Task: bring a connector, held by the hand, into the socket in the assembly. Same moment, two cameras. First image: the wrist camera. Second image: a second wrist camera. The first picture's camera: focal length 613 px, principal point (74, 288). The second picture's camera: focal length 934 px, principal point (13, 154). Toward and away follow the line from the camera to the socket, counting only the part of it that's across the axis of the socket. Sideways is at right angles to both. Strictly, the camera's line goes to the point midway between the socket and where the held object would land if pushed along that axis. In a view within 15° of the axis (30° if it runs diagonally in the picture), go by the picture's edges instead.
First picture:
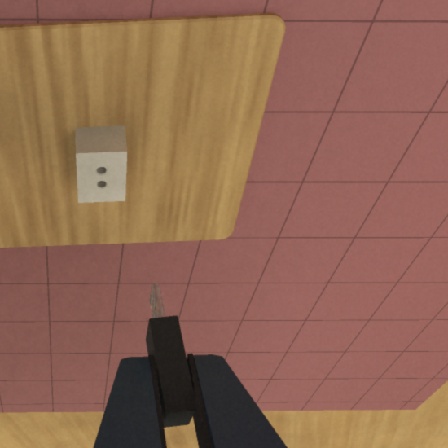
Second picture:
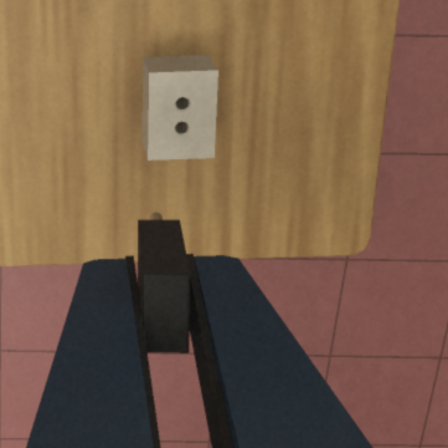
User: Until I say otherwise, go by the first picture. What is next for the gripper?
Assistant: Tilt the connector's tail end 4 degrees left and 8 degrees to the near side, pivoting on its leading end. Move the connector 10.5 mm left and 3.2 mm to the far side. Then push it straight in.
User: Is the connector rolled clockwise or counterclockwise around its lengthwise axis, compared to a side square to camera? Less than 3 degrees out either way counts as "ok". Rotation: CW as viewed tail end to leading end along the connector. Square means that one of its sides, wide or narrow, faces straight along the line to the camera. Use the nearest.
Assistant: clockwise
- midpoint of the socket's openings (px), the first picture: (101, 178)
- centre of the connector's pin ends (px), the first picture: (154, 290)
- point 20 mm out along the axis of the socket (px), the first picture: (104, 235)
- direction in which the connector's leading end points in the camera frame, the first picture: [-0.11, -0.88, 0.46]
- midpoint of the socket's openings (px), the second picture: (182, 116)
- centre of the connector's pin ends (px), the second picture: (155, 233)
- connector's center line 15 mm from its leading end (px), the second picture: (160, 270)
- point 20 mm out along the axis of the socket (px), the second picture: (200, 157)
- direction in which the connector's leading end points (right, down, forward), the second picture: [0.10, -0.27, 0.96]
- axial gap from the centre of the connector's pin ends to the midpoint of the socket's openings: 40.1 mm
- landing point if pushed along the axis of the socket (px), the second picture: (129, 136)
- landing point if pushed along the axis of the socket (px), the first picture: (140, 165)
